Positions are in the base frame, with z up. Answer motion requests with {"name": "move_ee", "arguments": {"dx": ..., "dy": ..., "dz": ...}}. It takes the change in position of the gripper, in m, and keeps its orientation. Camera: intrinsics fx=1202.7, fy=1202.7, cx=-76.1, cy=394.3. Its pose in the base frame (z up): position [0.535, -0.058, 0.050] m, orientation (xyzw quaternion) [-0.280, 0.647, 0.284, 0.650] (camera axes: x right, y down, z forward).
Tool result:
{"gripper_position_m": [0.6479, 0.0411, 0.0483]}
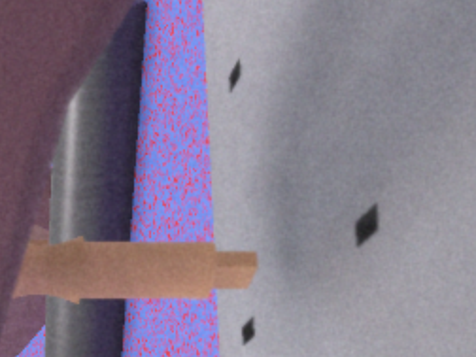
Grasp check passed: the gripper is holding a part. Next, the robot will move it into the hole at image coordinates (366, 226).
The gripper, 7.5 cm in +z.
{"name": "move_ee", "arguments": {"dx": 0.0000, "dy": 0.0000, "dz": 0.0750}}

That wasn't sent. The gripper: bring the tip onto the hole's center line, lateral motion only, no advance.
{"name": "move_ee", "arguments": {"dx": -0.0155, "dy": -0.0195, "dz": 0.0000}}
